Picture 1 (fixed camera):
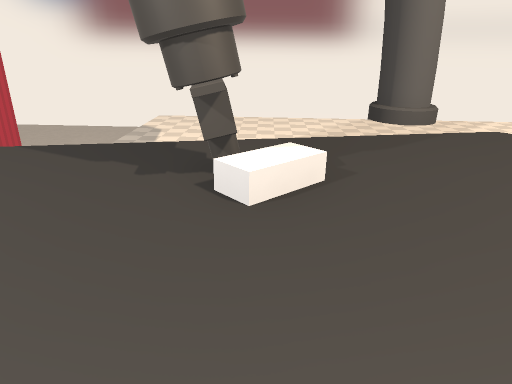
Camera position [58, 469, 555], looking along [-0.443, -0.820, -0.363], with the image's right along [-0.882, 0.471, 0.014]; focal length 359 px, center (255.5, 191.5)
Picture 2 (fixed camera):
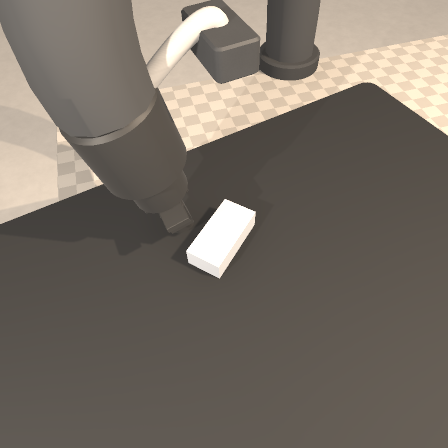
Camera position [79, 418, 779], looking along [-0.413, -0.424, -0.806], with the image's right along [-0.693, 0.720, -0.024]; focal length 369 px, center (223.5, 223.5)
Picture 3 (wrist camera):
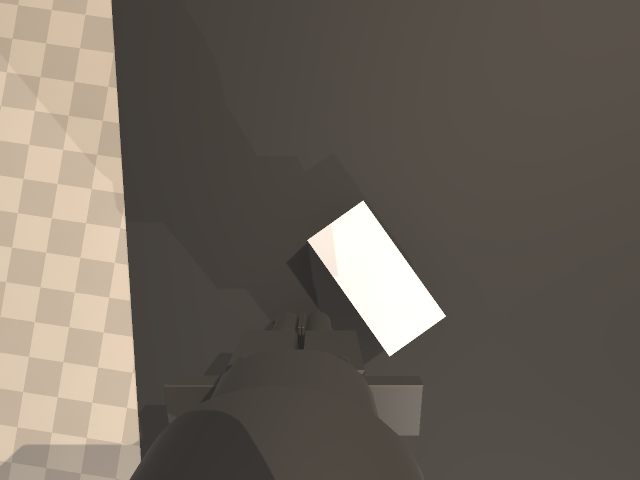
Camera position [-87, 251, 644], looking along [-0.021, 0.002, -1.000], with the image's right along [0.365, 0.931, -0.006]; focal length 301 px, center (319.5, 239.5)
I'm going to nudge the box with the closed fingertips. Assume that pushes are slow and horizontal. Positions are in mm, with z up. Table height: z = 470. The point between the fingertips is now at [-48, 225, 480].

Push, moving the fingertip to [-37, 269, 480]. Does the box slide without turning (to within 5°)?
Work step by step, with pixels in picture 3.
The push goes from [303, 329] to [387, 319].
In picture 3, it goes mostly right.
The center of mass is at [372, 276].
The push's line passes below the center of mass.
Pushing right, below the center of mass, turns it counterclockwise.
Answer: No.
